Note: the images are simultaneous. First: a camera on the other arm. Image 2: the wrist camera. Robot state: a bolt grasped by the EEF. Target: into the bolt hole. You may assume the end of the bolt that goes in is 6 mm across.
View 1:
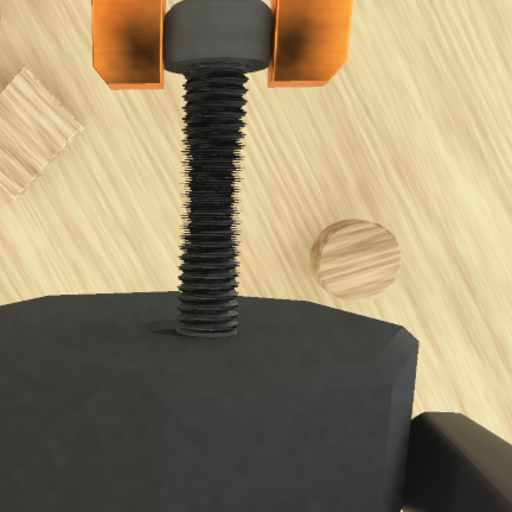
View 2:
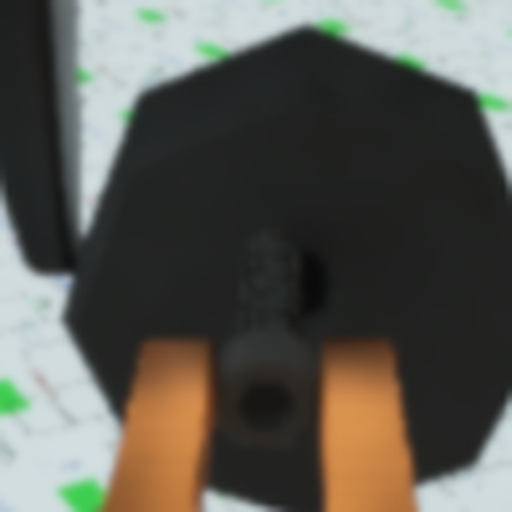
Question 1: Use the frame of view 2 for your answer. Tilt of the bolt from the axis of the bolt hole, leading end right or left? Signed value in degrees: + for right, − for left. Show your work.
Leading end at [272, 259]
20 mm back along its center line: [269, 354]
If it were straight, that would be at [269, 354]
The difference has a component of 0.0 px left
At about 11.27 px/mm, that's 0.0 / 11.27 = 0.0 mm
Its rear end leans asin(0.0 / 20) = 0° that way
Final answer: 0
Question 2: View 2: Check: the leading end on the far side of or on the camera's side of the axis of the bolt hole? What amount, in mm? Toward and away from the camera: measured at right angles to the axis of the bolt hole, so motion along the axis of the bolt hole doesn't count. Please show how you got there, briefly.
View 2: leading end at [272, 259], bolt hole at [294, 290]
View 1: leading end at [206, 332], bolt hole at [184, 327]
Let g be the gap along the axis, d the offset away from view 2's camera, and s the offset to the right in view 2
s ≈ -2.2 mm
In view 2 it looks -3.0 mm out along the axis: 0.44 g + 0.9 d + 0.01 s = -3.0
In view 1 it looks -0.5 mm out along the axis: 0.98 g + 0.18 d + 0.01 s = -0.5
Solving: g = 0.1 mm, d = -3.4 mm
Final answer: Camera's side, 3.4 mm
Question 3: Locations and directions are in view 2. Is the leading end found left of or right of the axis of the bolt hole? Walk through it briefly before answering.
Leading end at [272, 259], bolt hole at [294, 290]
Gap along the axis ≈ 0.1 mm
Pushed straight in, it lands at [272, 258]
Its miss has a component of 22.4 px left
Scale that way ≈ 10.03 px/mm
Offset = 22.4 / 10.03 = 2.2 mm
Final answer: Left
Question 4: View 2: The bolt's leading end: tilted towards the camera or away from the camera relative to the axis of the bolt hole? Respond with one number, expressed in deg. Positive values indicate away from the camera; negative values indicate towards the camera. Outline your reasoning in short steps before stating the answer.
If it were straight, the bolt would be seen about 25° from end-on
It's seen about 25° from end-on
Its rear end leans 25 - 25 = 0°
Final answer: 0
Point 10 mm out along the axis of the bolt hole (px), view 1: [187, 227]
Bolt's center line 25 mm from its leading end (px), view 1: [216, 56]
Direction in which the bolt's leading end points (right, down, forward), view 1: [0.00, 0.98, 0.20]
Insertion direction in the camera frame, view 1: [0.00, 0.98, 0.20]
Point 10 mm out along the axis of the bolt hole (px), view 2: [293, 336]
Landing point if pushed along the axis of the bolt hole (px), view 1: [206, 334]
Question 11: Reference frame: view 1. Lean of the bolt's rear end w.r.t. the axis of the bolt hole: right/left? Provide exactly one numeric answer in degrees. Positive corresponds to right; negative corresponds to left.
0
